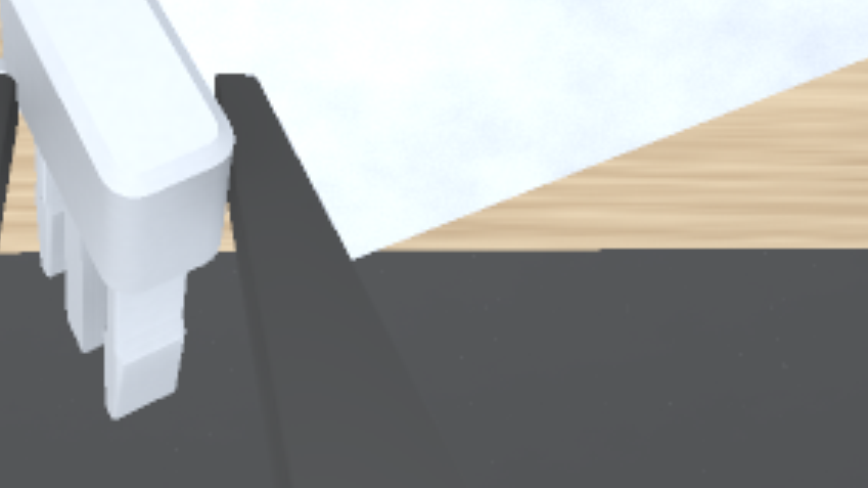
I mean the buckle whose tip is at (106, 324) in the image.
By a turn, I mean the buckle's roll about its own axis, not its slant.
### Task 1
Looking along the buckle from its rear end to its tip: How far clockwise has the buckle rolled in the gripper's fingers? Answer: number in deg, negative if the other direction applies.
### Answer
-25
